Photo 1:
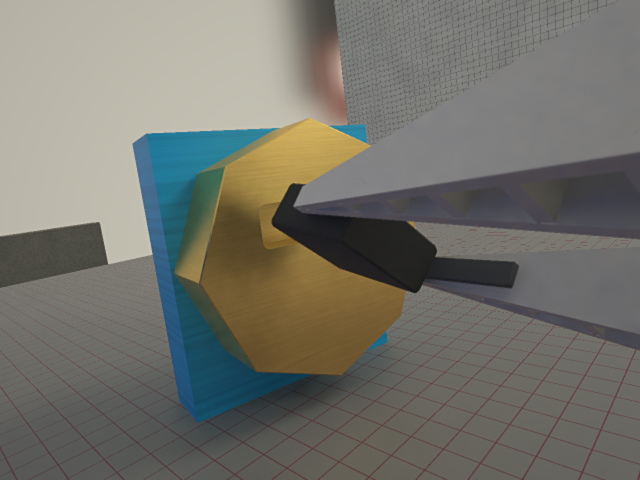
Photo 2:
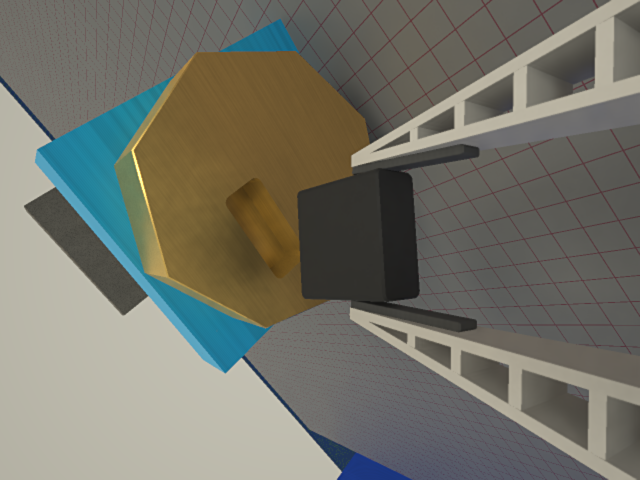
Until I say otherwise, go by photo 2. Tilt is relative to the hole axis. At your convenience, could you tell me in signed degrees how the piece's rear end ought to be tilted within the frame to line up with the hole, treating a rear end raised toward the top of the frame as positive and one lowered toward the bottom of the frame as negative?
-4°

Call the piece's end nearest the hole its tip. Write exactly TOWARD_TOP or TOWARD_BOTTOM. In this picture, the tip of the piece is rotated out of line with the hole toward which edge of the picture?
TOWARD_BOTTOM

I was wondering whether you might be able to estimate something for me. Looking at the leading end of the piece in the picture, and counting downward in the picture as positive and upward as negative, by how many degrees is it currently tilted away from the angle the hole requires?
+4°

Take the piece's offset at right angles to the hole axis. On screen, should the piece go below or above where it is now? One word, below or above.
above

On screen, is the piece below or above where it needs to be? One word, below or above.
below

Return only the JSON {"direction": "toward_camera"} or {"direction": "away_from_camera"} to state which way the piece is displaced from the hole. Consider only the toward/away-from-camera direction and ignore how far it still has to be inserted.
{"direction": "away_from_camera"}

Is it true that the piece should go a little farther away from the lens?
No

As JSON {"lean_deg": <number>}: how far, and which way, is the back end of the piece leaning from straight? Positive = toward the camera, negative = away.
{"lean_deg": -5}

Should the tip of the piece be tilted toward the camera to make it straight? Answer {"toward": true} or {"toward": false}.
{"toward": false}

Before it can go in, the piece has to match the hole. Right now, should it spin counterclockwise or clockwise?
counterclockwise

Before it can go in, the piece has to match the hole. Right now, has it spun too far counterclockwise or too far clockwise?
clockwise
